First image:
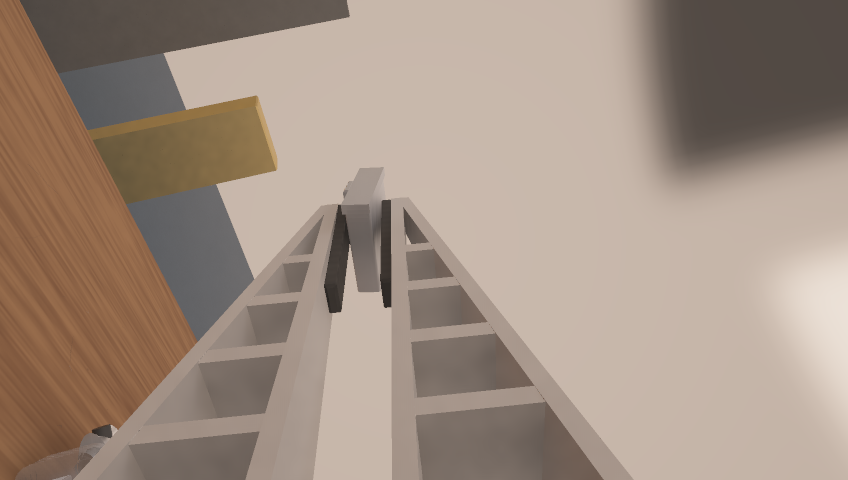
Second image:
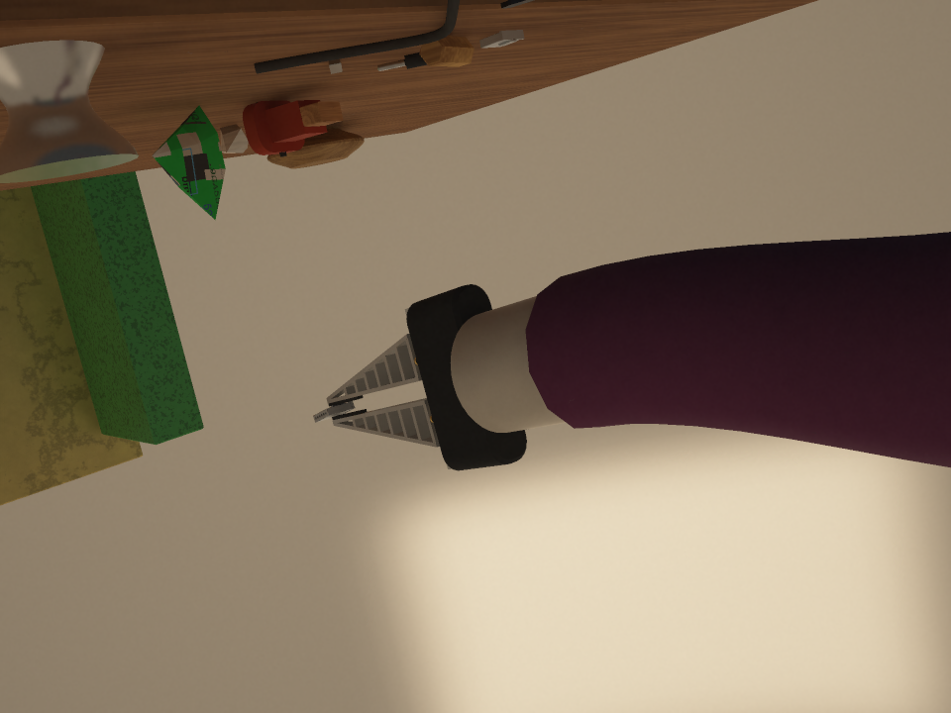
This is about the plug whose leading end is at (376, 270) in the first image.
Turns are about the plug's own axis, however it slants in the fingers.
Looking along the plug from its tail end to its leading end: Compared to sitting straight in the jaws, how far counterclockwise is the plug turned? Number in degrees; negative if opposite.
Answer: -8
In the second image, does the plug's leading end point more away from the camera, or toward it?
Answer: toward
